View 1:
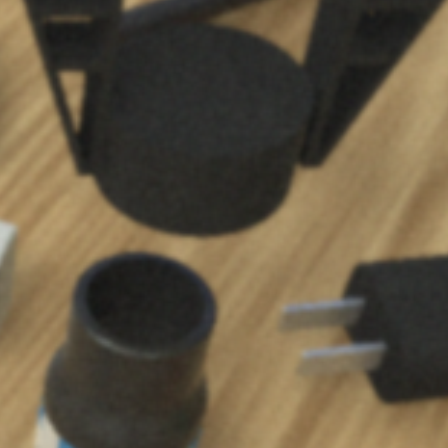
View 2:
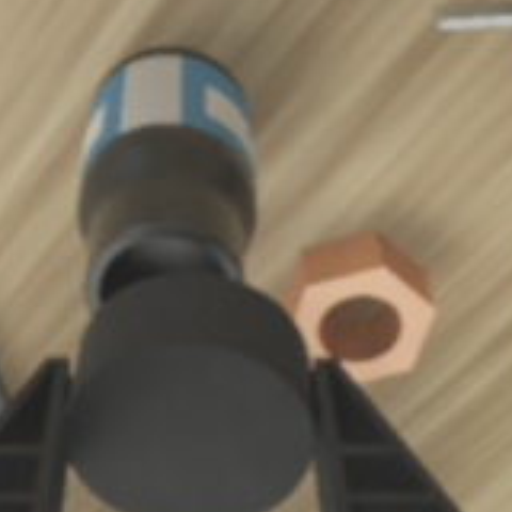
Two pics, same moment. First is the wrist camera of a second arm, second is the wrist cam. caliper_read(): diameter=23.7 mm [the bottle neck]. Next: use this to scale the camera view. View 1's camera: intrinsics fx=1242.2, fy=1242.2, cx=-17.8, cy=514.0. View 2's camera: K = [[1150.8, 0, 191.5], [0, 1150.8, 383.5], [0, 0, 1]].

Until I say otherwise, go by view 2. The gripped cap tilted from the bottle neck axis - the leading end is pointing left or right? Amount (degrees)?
right, 3°
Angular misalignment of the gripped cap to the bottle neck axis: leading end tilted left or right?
right
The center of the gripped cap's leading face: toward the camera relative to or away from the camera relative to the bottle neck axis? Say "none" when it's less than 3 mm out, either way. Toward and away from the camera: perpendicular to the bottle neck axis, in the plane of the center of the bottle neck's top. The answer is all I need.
toward
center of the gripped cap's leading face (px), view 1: [190, 169]
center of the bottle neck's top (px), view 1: [145, 300]
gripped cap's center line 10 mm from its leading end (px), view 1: [200, 113]
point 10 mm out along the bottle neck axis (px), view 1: [155, 254]
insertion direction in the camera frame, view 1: [-0.05, 0.57, 0.82]
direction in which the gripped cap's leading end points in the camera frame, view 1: [0.00, 0.57, 0.82]
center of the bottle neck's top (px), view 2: [164, 294]
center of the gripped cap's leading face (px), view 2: [193, 367]
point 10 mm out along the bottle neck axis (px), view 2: [163, 336]
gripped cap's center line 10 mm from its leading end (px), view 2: [190, 419]
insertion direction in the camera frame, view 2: [0.00, -0.64, 0.77]
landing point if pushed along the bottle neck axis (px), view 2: [193, 268]
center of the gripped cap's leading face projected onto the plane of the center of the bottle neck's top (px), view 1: [165, 279]
